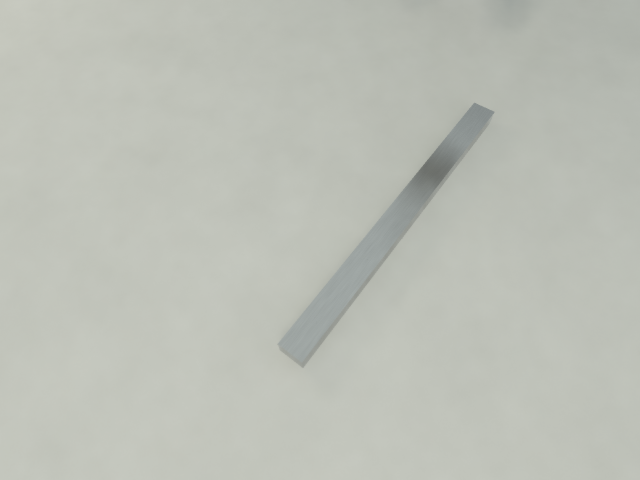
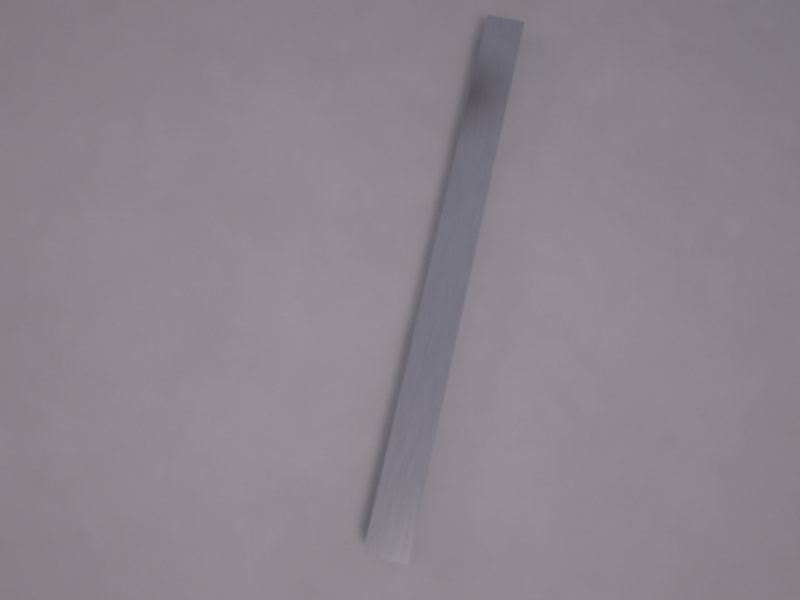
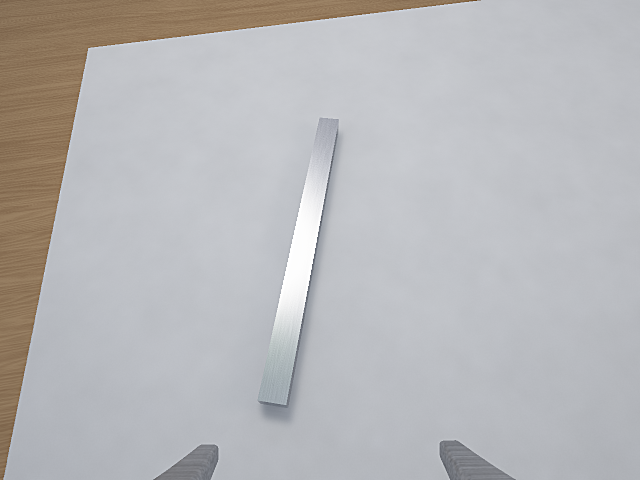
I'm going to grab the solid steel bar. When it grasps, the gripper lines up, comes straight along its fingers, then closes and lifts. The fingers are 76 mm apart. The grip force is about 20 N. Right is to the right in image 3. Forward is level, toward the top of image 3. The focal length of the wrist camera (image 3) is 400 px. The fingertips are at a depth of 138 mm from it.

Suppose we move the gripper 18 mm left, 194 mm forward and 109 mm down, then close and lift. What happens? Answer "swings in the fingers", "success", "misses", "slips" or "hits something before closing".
misses

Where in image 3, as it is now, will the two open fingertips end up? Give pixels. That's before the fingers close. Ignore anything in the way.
[258, 194] and [350, 192]
